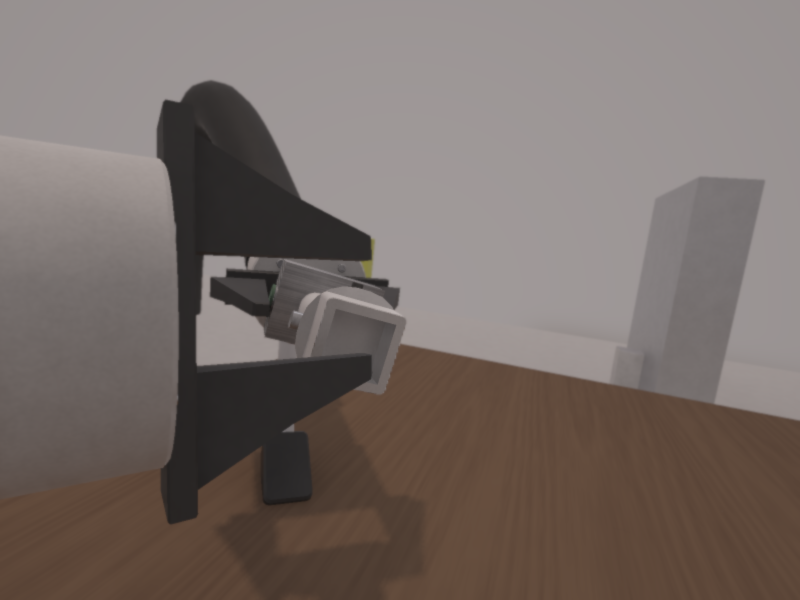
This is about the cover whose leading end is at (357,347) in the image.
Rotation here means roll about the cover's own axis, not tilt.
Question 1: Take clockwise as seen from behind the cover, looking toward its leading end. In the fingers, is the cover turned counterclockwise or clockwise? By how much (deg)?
counterclockwise, 12 degrees

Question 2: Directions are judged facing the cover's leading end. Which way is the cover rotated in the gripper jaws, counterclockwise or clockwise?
clockwise

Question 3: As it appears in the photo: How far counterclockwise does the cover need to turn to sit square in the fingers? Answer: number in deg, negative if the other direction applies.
+12
